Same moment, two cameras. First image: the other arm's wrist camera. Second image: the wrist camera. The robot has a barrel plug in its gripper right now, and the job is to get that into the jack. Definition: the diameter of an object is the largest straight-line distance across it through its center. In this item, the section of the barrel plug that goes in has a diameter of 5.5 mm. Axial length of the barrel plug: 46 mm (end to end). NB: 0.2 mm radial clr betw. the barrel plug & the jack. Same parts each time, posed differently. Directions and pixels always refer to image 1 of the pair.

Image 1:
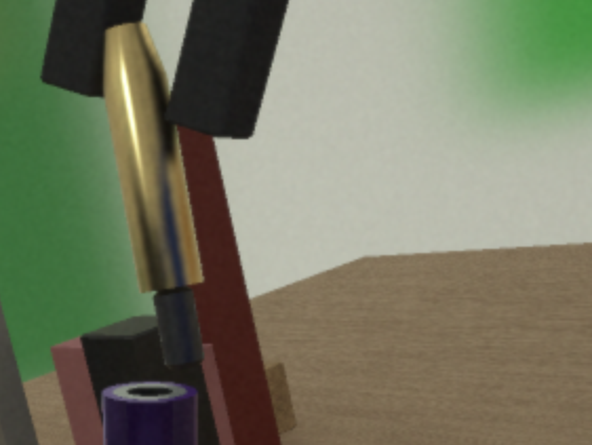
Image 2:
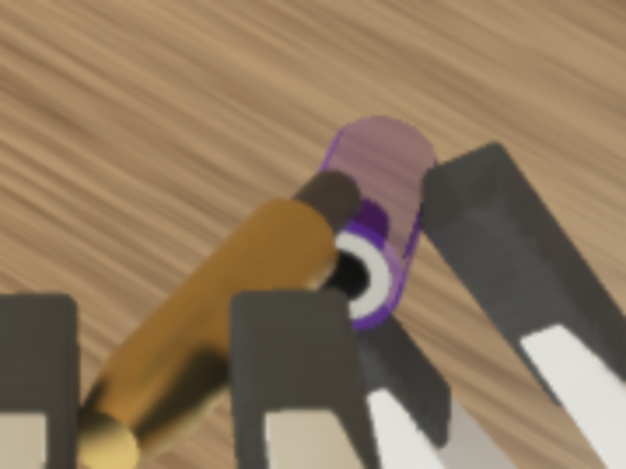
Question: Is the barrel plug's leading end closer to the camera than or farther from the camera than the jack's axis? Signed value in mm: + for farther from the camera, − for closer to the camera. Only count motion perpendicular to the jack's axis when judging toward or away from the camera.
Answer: 8.5
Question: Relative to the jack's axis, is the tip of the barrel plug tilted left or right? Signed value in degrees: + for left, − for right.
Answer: -9.7
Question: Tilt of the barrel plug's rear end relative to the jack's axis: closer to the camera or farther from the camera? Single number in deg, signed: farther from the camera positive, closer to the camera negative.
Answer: 6.1
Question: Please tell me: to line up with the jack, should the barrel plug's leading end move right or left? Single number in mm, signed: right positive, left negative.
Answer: -4.8
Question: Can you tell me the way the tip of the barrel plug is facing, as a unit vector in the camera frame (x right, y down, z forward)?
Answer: [0.18, 0.98, 0.09]
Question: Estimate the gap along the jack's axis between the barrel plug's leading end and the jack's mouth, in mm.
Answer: 1.5

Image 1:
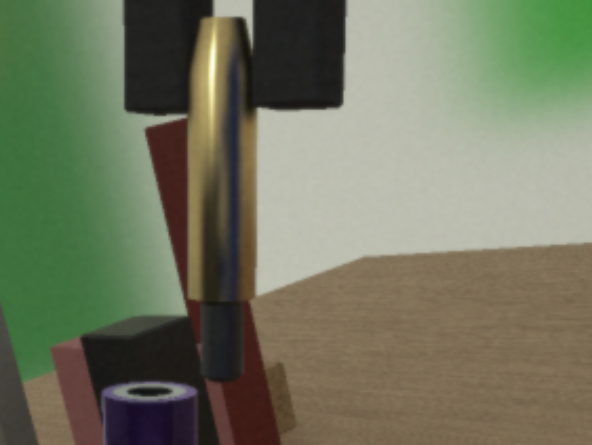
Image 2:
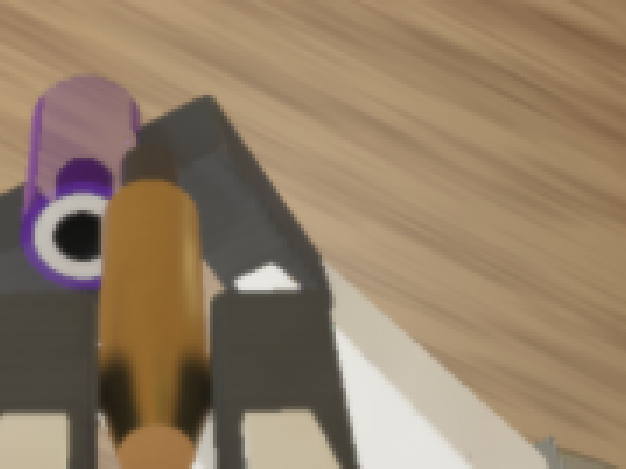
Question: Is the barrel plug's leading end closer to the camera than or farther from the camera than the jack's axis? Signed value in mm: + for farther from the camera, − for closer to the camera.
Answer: 4.5
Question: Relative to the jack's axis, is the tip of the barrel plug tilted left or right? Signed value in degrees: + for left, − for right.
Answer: 0.0
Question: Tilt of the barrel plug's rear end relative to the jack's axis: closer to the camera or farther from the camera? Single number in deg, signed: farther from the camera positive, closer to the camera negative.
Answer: 0.0
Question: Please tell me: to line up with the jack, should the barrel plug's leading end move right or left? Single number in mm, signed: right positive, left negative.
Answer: -9.5
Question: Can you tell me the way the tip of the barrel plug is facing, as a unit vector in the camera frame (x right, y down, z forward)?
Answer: [0.02, 0.98, 0.20]
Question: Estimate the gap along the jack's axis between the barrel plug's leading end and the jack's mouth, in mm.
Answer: 0.6

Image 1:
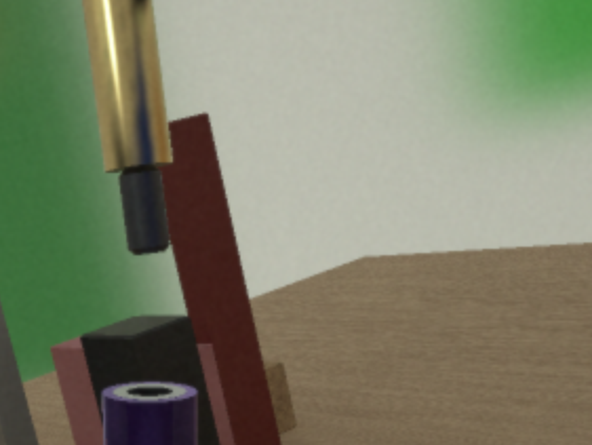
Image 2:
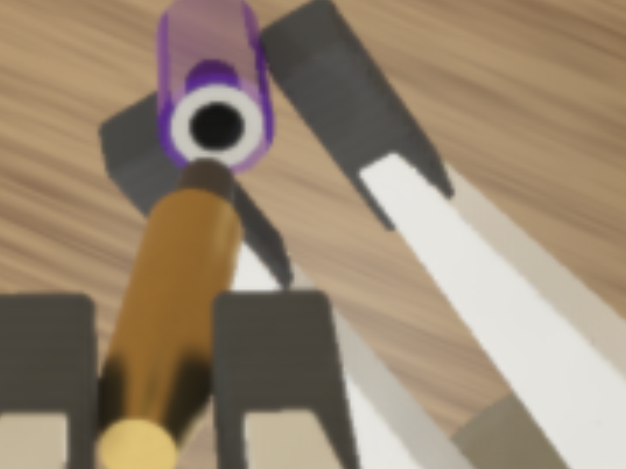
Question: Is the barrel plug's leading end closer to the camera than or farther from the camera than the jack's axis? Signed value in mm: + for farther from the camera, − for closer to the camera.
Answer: 3.3
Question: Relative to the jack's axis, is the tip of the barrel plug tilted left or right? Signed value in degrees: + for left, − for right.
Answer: -6.8
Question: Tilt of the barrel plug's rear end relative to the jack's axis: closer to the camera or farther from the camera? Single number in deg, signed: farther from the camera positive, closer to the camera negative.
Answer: 5.2
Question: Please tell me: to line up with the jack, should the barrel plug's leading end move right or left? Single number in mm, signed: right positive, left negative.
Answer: -0.2
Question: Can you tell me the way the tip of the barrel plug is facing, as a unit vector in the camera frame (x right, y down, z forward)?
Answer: [0.13, 0.99, 0.11]
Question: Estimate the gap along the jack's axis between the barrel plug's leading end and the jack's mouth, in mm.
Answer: 17.5
